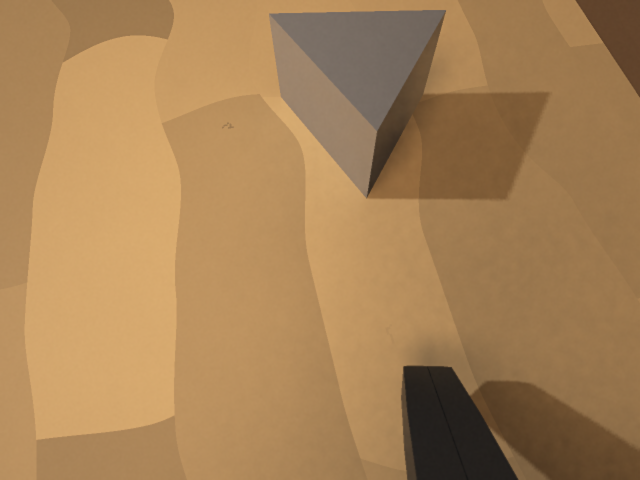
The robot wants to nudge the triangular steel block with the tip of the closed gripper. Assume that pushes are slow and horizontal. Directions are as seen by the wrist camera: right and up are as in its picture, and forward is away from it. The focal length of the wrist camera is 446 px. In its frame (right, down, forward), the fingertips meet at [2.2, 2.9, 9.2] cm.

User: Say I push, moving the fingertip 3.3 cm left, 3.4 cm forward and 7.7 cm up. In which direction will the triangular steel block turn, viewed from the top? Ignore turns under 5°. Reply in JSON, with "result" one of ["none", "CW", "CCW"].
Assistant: {"result": "CW"}

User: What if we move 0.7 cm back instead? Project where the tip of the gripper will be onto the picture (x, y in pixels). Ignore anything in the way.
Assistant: [433, 389]

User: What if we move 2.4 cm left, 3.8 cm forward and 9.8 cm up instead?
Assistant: [312, 0]

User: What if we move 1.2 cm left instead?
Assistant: [364, 378]

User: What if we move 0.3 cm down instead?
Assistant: [424, 394]
